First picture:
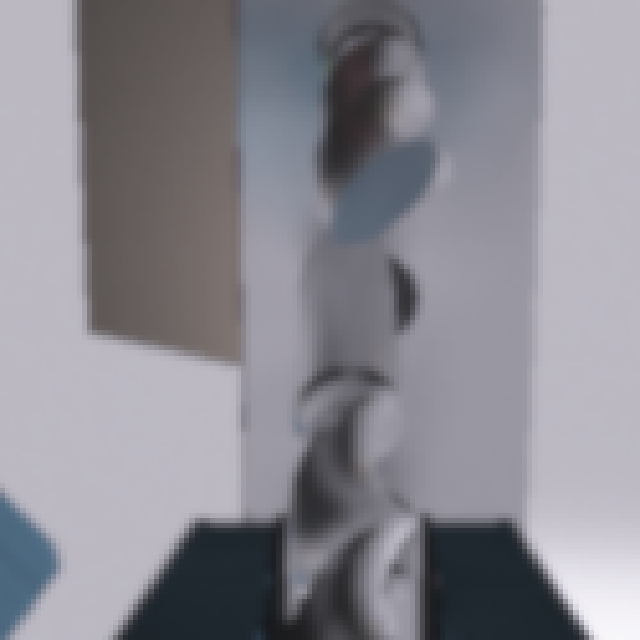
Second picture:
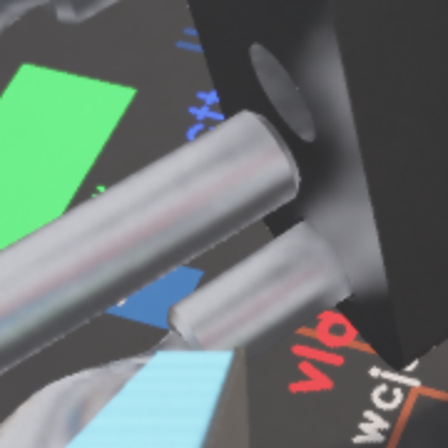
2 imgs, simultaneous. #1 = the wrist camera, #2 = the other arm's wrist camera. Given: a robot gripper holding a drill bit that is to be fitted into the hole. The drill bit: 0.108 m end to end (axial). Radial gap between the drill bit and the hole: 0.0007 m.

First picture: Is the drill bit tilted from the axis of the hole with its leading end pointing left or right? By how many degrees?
0.2° left
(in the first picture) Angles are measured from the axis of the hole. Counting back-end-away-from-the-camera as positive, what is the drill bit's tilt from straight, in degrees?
2.1 degrees
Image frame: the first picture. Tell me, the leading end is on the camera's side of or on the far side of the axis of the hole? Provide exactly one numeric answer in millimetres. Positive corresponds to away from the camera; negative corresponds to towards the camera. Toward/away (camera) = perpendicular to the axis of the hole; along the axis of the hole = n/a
-5
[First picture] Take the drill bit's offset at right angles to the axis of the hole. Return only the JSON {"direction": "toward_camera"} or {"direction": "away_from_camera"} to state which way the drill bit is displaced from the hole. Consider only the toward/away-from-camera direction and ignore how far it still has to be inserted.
{"direction": "toward_camera"}
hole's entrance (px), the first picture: [369, 298]
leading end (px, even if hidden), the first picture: [346, 273]
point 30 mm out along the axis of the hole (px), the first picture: [372, 373]
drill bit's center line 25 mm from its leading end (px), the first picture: [347, 340]
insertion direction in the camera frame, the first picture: [0.00, -0.34, 0.94]
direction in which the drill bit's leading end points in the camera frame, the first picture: [-0.01, -0.37, 0.93]
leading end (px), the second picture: [276, 149]
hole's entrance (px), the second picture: [282, 93]
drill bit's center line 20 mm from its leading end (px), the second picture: [126, 237]
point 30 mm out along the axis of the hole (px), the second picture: [55, 232]
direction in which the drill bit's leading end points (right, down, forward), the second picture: [0.80, -0.51, 0.33]
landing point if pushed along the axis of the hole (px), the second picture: [303, 133]
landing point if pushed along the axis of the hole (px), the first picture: [346, 265]
